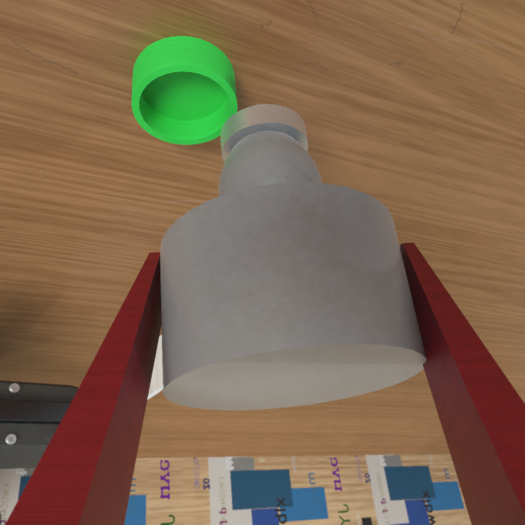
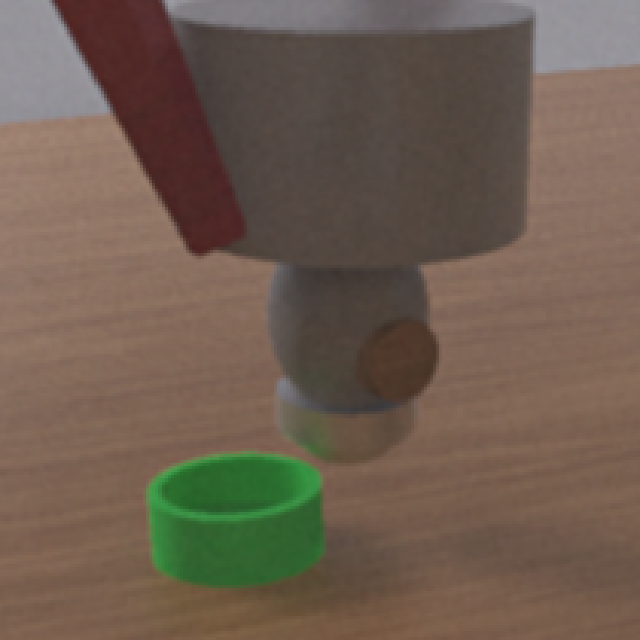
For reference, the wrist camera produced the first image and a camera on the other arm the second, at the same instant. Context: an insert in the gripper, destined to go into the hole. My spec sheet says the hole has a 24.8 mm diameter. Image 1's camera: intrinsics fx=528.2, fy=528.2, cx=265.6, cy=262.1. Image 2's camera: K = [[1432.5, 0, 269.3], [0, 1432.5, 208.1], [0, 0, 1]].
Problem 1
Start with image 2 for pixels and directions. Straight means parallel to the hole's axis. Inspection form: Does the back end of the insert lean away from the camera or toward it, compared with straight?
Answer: The back end leans 3° toward the camera.
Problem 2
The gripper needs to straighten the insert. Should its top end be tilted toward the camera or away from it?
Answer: away
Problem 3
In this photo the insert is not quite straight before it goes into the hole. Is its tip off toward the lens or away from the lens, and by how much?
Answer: Away from the lens, 3°
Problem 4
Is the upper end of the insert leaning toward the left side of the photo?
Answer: No
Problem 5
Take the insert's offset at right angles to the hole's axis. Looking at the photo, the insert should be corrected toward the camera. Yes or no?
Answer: Yes
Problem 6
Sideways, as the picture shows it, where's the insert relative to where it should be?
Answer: Too far right
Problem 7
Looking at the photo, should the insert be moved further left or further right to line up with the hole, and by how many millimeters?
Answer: Further left, 19.1 mm
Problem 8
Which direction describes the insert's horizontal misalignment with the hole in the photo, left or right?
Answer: Right
